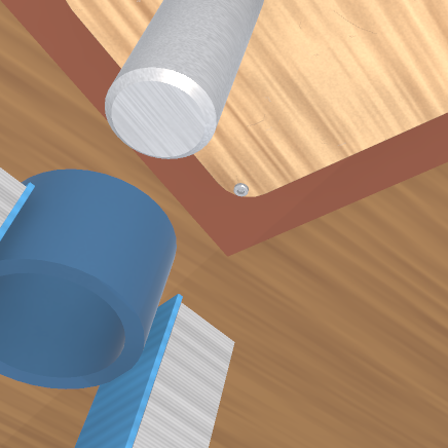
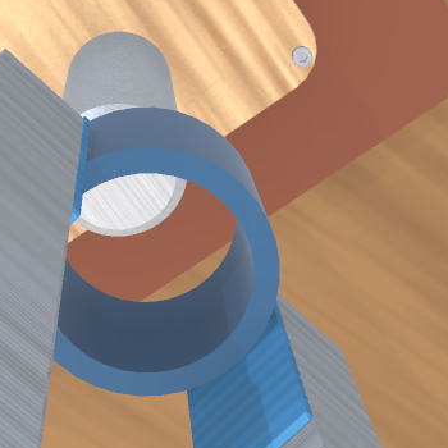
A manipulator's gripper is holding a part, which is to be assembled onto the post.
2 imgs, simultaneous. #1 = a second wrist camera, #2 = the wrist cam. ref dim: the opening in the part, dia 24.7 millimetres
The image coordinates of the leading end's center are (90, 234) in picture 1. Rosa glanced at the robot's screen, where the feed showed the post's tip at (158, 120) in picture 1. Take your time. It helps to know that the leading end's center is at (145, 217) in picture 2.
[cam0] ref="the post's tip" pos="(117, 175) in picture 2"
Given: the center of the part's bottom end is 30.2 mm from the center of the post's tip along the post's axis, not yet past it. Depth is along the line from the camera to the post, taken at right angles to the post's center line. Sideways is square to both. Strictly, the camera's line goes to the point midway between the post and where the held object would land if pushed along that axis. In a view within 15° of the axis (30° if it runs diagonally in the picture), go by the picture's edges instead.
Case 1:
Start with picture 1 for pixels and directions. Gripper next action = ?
Tilt the part's rear end 2° to the near side, pivoting on its leading end. Shift the part 1.9 mm right and 5.6 mm to the near side. Then slide it straight on.
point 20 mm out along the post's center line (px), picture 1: (128, 180)
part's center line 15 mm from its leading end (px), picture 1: (59, 299)
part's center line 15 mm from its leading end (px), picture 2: (147, 257)
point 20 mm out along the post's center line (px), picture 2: (117, 219)
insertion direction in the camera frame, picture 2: [-0.02, -0.26, 0.96]
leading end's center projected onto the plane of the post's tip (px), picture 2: (141, 149)
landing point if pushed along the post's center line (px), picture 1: (140, 135)
